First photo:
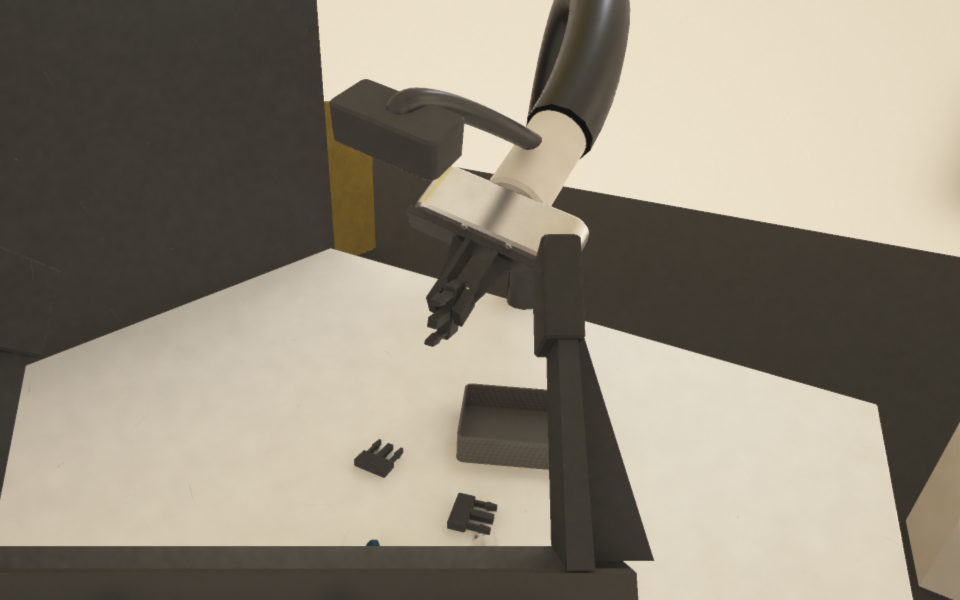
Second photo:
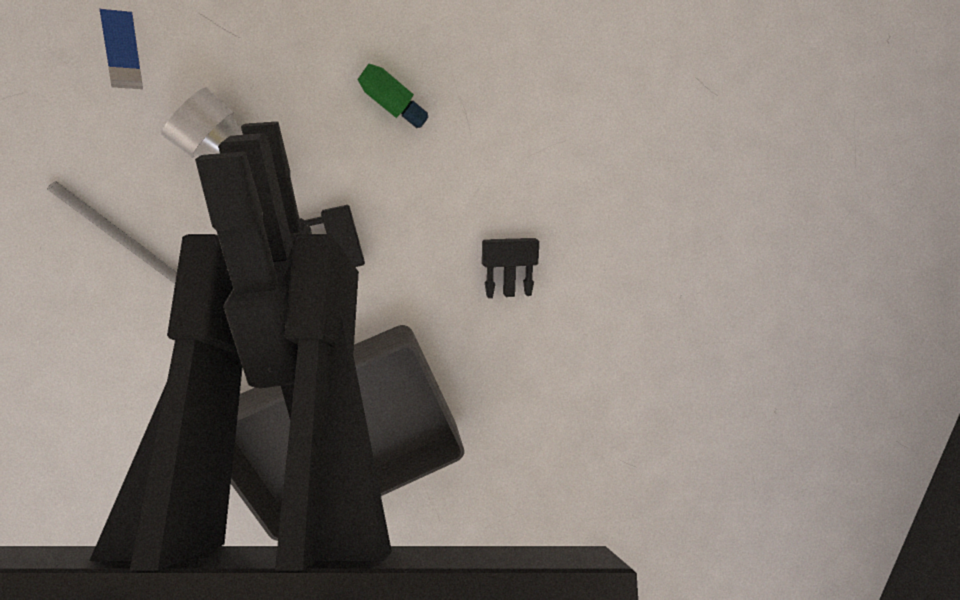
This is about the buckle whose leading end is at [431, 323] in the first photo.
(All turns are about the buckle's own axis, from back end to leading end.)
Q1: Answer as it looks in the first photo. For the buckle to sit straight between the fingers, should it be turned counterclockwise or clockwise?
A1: clockwise

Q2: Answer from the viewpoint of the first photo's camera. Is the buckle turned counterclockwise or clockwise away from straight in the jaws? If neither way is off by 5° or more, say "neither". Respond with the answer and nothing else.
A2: counterclockwise

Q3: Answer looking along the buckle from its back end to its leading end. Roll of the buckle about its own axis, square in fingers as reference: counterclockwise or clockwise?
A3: clockwise
